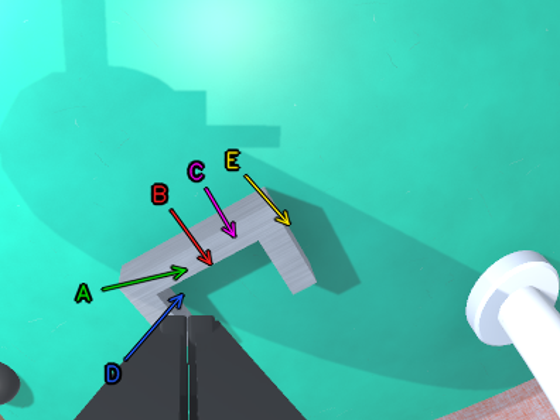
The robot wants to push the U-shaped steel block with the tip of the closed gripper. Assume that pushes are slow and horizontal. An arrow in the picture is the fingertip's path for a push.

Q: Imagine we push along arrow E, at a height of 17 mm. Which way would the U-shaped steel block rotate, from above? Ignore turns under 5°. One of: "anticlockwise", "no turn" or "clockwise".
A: clockwise
